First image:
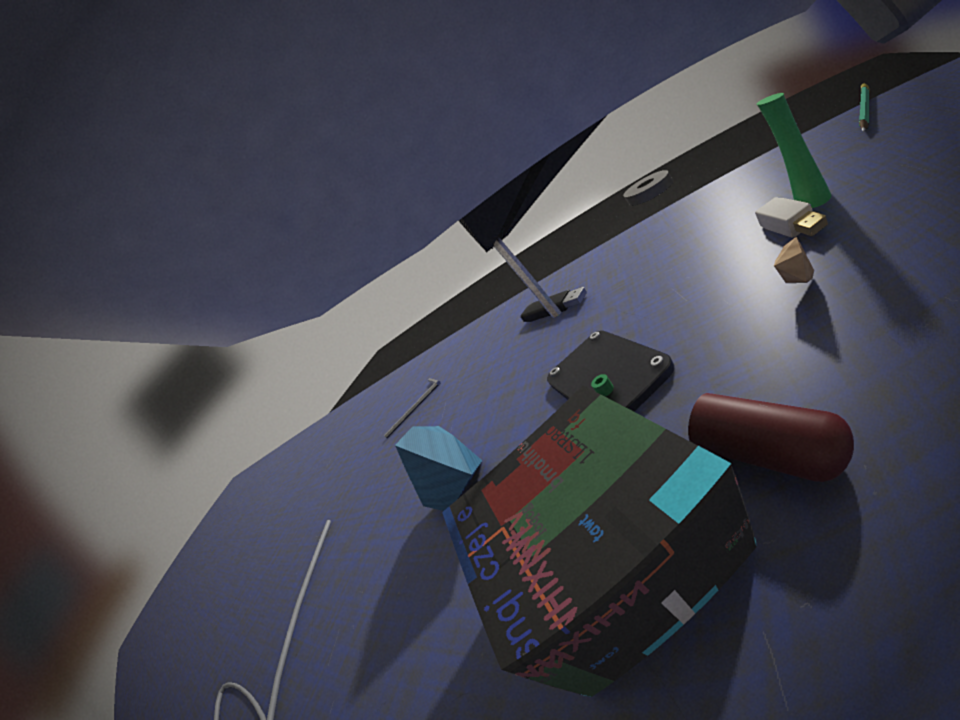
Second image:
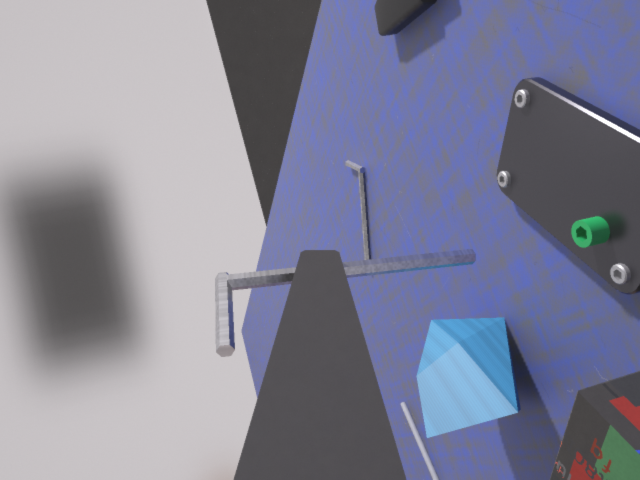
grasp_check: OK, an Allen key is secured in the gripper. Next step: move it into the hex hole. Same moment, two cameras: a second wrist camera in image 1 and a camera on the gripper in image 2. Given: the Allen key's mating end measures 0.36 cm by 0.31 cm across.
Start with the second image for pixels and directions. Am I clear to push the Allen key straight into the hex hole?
Not yet. Tilt the Allen key's tail end 6° down in the image and 8° closer to the camera, pivoting on its tip. Move the Allen key 1 mm down in the image and 1 mm farther from the camera. Then guide it straight in.
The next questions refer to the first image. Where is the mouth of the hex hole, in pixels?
x=599, y=380
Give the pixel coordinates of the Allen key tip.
x=557, y=315
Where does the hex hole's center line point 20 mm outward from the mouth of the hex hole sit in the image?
x=571, y=340
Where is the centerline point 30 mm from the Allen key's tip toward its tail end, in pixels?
x=499, y=246
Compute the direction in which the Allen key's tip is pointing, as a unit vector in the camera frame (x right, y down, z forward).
[0.65, 0.74, 0.16]
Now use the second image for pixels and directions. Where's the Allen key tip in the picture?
x=473, y=256
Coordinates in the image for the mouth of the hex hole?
x=581, y=234
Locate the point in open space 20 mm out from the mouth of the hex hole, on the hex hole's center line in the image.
x=511, y=250
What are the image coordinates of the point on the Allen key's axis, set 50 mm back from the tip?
x=253, y=279
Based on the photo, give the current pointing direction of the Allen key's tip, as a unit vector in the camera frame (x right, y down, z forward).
[0.99, -0.10, 0.12]
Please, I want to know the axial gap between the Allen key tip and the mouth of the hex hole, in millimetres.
31 mm
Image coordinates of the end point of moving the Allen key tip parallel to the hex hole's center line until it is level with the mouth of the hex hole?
x=583, y=231
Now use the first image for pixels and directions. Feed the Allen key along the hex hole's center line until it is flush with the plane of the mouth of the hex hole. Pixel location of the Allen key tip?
x=601, y=379
